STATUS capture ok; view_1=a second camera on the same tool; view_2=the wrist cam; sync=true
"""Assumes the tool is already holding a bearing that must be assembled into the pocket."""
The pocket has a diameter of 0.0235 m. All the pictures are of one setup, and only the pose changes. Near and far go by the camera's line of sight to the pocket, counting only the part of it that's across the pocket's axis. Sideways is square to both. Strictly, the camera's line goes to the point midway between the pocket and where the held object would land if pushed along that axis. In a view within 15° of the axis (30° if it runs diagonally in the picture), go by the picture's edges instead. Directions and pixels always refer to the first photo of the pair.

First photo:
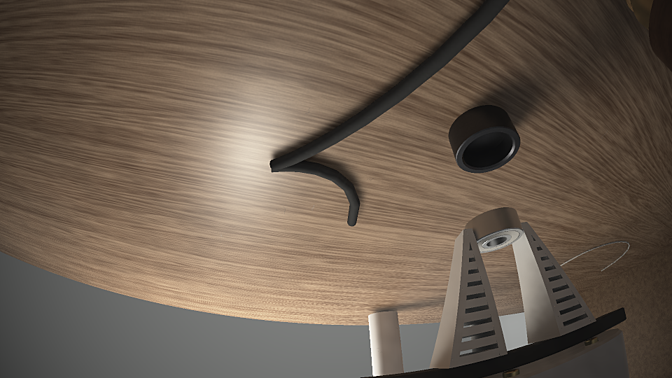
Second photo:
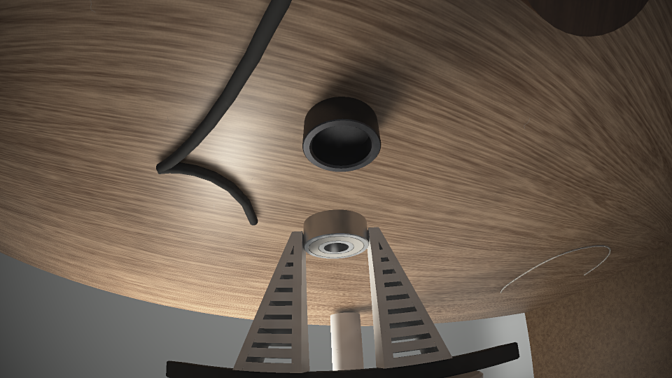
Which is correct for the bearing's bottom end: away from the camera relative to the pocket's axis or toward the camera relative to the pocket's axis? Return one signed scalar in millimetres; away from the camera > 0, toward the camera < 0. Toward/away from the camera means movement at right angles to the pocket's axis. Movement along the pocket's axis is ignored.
+7.4

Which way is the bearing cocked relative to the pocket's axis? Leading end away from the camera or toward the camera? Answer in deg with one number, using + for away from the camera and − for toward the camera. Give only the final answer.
-1

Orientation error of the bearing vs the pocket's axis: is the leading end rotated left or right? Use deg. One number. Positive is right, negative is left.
-1
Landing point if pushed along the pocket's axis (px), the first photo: x=474, y=168
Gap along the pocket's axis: 27.3 mm

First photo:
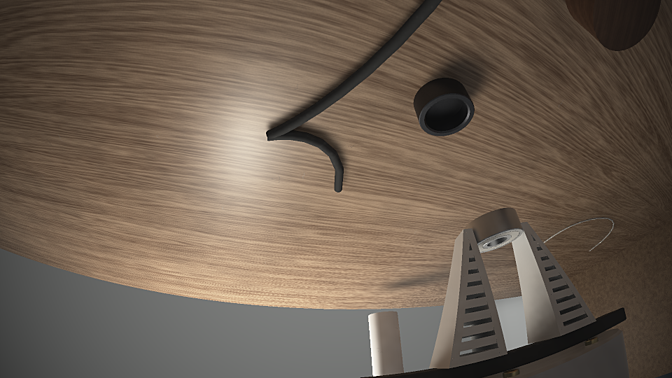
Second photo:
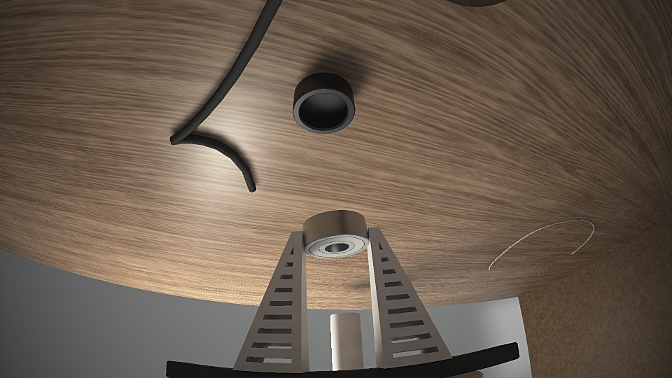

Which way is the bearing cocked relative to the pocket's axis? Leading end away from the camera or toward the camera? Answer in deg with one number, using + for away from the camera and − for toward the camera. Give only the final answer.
-3

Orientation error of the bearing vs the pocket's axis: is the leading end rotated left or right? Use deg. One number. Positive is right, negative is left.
-3
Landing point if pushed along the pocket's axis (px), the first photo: x=451, y=116
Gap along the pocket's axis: 60.8 mm

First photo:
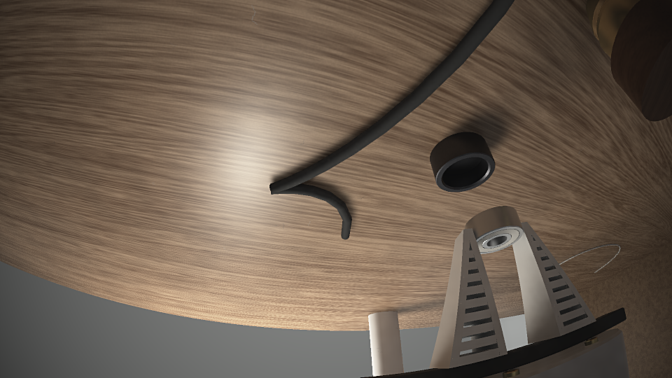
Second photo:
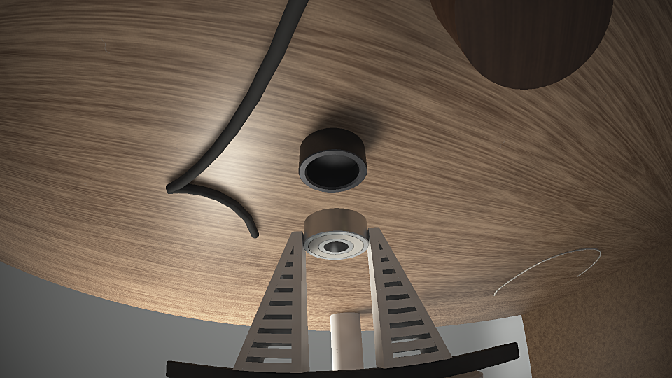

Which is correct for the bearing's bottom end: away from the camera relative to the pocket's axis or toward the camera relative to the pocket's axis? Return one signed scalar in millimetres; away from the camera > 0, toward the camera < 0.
-5.7

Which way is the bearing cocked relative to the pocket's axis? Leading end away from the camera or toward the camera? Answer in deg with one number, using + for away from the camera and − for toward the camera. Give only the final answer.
+2
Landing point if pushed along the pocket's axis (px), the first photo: x=471, y=165
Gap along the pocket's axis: 29.6 mm
